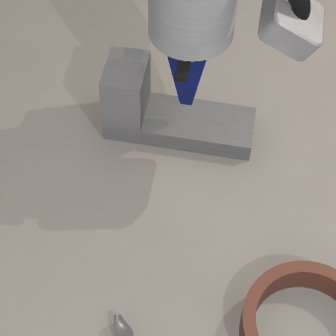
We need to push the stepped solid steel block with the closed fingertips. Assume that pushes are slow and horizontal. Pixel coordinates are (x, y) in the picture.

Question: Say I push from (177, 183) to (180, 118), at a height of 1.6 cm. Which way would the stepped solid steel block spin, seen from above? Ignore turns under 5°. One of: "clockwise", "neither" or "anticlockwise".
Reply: anticlockwise
